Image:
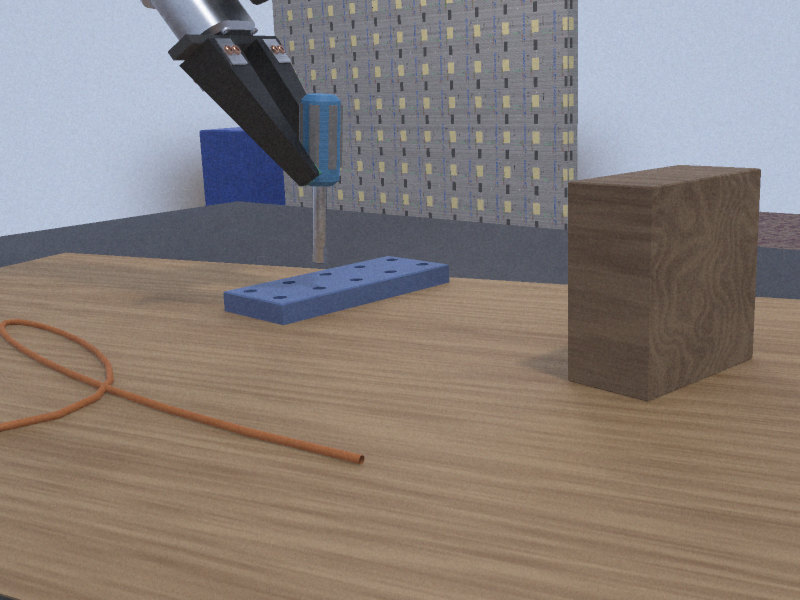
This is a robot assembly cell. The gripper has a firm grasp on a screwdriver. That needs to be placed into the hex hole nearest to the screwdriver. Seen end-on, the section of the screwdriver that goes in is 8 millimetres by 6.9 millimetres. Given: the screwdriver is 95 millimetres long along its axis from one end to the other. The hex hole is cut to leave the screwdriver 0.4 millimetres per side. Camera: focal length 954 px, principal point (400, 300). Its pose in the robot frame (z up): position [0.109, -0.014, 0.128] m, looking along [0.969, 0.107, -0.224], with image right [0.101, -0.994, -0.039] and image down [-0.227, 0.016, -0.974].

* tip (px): (319, 262)
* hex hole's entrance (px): (319, 288)
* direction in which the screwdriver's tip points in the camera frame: [-0.03, 0.96, 0.27]
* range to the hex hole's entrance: 55.8 cm
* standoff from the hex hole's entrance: 15.6 mm
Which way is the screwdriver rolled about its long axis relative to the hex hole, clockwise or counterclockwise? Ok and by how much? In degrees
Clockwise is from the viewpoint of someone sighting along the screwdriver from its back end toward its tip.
Hard to tell from this view: probably between 8 deg clockwise and 26 deg counterclockwise. A closer look or another angle would help.
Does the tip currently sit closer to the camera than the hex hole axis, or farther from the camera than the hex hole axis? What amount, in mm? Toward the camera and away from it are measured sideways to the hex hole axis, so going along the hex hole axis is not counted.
Unclear from this view: somewhere between 10.0 mm closer and 2.0 mm farther. A closer look or another angle would help.
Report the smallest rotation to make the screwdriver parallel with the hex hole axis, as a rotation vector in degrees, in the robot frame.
[-4, 2, 0]
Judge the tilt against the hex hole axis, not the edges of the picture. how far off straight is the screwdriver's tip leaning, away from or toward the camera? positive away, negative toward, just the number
+3°
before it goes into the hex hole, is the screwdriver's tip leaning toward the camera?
no
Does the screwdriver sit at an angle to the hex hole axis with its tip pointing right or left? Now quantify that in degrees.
4 deg left
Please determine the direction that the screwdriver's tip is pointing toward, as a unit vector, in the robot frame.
[0.04, 0.07, -1.00]
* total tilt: 5 deg
